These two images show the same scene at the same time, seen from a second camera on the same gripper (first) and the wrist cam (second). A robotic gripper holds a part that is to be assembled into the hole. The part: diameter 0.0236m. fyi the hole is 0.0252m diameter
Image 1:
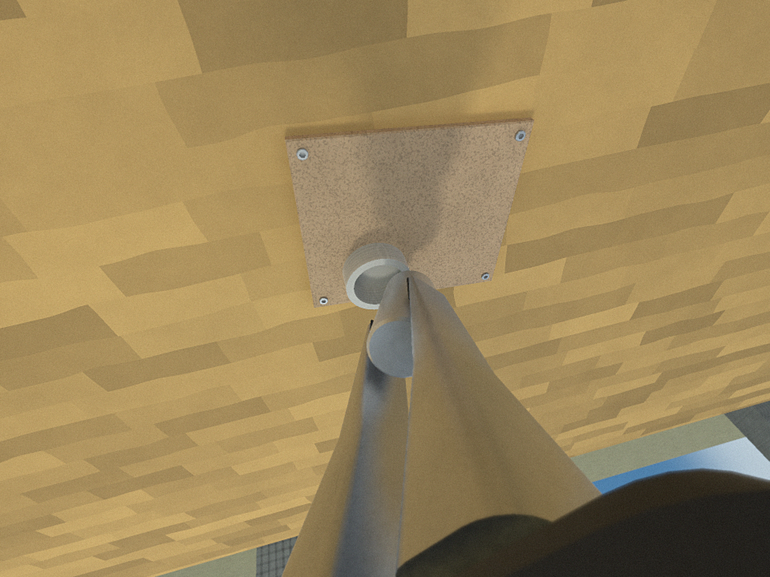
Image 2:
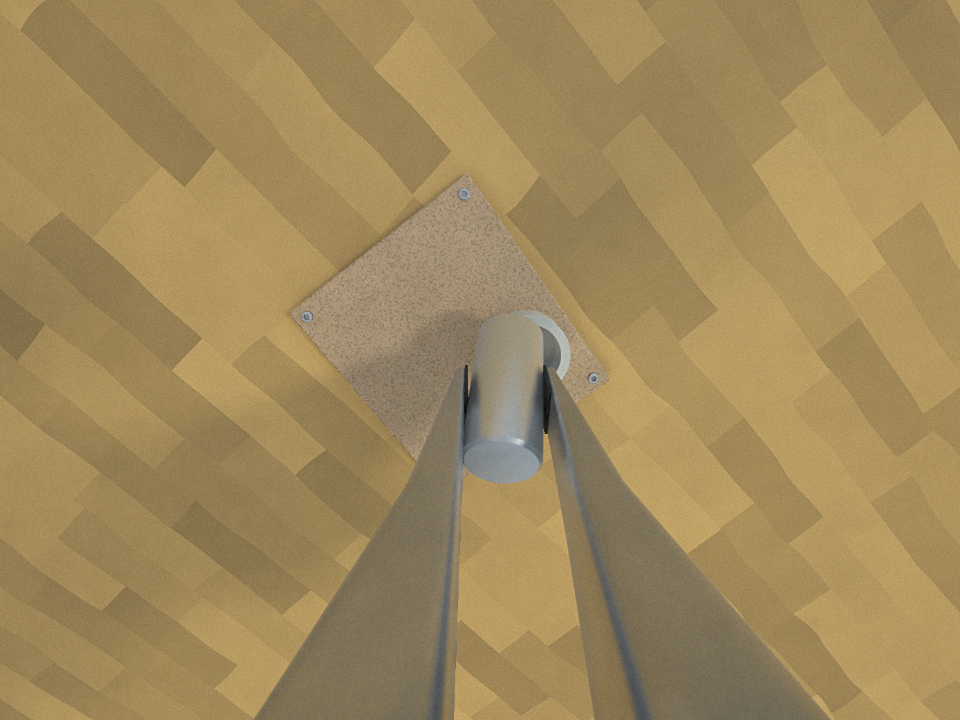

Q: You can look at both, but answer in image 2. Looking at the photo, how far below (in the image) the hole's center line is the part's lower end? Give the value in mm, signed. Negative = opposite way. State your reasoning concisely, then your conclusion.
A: Leading end at (510, 336), hole at (528, 356)
Gap along the axis ≈ 9.1 mm
Pushed straight in, it lands at (508, 331)
Its miss has a component of 25.5 px toward the top of the picture
Scale that way ≈ 2.54 px/mm
Offset = 25.5 / 2.54 = 10.0 mm
Final answer: -10.0
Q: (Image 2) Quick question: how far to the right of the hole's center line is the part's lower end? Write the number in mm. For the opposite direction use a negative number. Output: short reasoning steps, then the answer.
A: Leading end at (510, 336), hole at (528, 356)
Gap along the axis ≈ 9.1 mm
Pushed straight in, it lands at (508, 331)
Its miss has a component of 20.9 px to the left
Scale that way ≈ 2.61 px/mm
Offset = 20.9 / 2.61 = 8.0 mm
Final answer: -8.0
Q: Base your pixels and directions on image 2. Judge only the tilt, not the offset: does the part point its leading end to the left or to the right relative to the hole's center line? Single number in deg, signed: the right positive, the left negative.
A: 6
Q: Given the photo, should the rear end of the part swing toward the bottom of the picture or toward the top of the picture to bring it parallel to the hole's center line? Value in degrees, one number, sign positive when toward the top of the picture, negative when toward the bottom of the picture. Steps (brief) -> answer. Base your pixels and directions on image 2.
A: Leading end at (510, 336)
50 mm back along its center line: (501, 454)
If it were straight, that would be at (526, 379)
The difference has a component of 83.8 px toward the bottom of the picture
At about 3.41 px/mm, that's 83.8 / 3.41 = 24.6 mm
Its rear end leans asin(24.6 / 50) = 29° that way, so its leading end points toward the top of the picture
Final answer: 29
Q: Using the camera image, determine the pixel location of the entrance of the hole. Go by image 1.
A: (379, 285)
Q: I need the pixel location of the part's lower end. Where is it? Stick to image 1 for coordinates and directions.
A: (410, 293)
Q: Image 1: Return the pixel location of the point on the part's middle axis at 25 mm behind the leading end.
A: (406, 315)
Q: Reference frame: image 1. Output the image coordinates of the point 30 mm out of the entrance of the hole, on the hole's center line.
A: (394, 332)
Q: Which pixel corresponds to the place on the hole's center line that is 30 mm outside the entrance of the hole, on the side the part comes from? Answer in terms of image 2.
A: (539, 381)
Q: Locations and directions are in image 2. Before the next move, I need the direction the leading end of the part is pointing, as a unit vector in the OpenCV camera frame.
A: [0.09, -0.71, 0.70]
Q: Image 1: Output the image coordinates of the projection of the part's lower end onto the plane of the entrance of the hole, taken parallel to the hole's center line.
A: (405, 280)
